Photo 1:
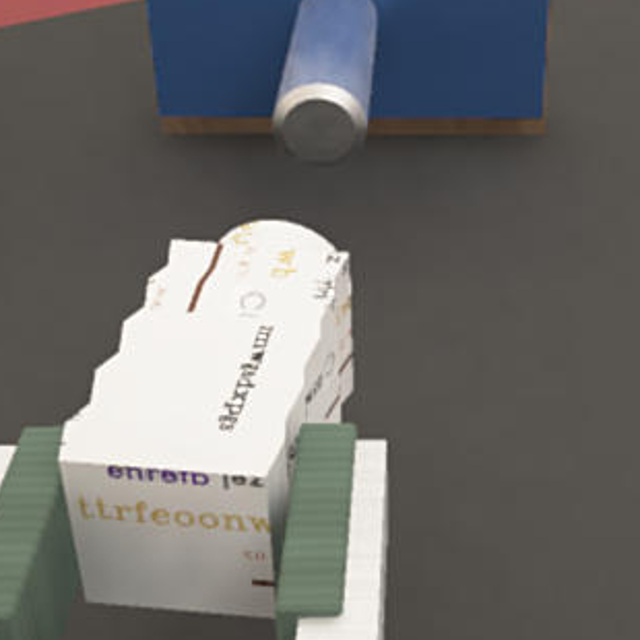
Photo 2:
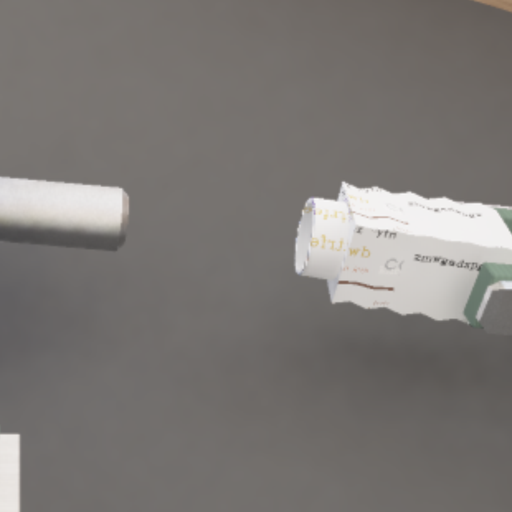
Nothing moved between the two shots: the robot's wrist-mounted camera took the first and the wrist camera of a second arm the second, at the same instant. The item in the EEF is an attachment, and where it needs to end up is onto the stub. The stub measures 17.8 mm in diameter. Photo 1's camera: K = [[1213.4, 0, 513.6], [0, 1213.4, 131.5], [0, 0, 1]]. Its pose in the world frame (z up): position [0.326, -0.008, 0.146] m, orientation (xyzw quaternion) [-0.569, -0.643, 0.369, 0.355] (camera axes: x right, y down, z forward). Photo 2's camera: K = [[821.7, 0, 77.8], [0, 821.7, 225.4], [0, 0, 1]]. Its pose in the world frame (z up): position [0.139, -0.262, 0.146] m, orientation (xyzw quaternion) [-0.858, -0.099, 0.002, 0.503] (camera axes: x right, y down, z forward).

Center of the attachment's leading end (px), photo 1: (280, 280)
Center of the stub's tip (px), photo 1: (319, 130)
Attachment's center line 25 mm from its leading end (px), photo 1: (235, 388)
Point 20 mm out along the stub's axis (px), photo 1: (309, 185)
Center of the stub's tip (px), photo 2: (125, 220)
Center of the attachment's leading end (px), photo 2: (304, 236)
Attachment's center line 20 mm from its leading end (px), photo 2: (376, 247)
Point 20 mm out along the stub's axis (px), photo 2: (196, 226)
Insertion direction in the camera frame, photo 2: [-1.00, -0.09, -0.04]
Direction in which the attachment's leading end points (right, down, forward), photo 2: [-0.98, -0.16, 0.08]
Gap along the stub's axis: 50.0 mm
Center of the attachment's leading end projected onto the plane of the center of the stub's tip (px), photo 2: (126, 220)
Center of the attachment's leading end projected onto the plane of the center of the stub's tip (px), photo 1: (309, 125)

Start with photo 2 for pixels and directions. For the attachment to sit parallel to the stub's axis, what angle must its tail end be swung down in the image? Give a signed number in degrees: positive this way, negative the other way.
-4

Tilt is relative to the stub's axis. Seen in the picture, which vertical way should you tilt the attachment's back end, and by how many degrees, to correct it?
Up, 4°

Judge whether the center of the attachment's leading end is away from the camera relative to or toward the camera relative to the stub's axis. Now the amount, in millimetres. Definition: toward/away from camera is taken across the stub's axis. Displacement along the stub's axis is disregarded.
2.2 mm toward

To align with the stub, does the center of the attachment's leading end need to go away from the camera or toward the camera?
Away

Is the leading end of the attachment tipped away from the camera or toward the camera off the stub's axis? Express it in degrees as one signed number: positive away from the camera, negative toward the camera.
7

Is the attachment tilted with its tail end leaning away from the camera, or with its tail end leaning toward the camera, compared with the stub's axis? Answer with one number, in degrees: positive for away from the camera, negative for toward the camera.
-7

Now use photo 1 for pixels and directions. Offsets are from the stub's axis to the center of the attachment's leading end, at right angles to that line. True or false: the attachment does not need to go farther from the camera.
False

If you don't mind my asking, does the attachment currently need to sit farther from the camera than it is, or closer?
farther
